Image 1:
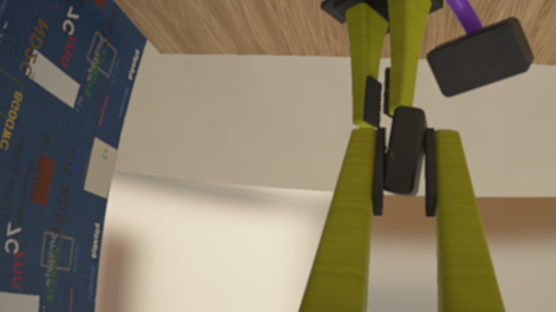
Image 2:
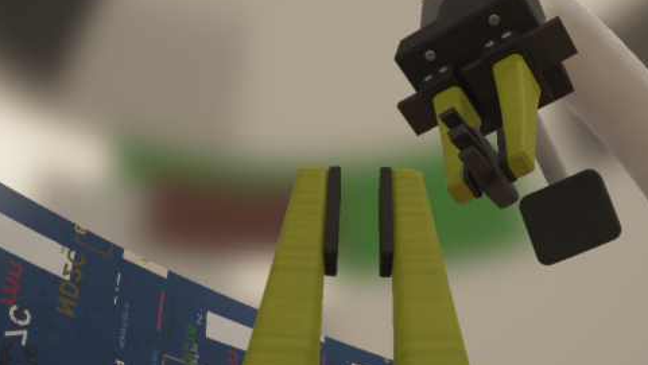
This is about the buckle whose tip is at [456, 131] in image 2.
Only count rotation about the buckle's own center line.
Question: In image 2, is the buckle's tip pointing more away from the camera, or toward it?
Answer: toward
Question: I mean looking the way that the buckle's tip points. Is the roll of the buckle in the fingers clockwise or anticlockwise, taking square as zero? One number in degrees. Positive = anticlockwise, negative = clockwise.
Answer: -8.2
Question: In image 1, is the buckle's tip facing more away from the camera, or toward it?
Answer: away
